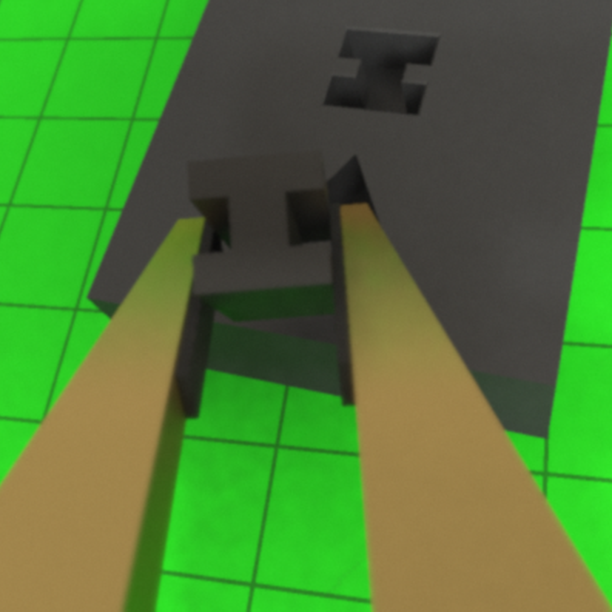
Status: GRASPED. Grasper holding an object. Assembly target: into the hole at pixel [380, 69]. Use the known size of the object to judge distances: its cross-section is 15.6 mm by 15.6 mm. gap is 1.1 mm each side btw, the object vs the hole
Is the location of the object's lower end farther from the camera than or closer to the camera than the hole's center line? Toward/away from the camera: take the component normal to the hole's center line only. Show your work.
Tip at [283, 266], hole at [380, 69]
Gap along the axis ≈ 11.4 mm
Pushed straight in, it lands at [299, 296]
Its miss has a component of 190.0 px closer to the camera
Scale that way ≈ 4.83 px/mm
Offset = 190.0 / 4.83 = 39.3 mm
=> closer

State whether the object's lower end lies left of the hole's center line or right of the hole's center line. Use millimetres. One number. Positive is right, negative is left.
-25.6

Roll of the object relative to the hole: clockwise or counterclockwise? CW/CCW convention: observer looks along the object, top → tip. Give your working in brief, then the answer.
Across its tip, its midline runs from [231, 270] to [334, 262]
Matched to the hole, that would run from [232, 255] to [333, 278]
So it's rolled about 18° counterclockwise
=> counterclockwise

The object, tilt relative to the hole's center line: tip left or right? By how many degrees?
4° left

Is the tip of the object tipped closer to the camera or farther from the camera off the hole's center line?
farther

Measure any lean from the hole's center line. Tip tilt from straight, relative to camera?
18° away from the camera.

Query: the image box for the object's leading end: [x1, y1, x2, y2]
[229, 212, 337, 321]

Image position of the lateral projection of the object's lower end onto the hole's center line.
[371, 26]

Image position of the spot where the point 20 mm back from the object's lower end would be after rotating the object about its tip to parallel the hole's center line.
[246, 199]
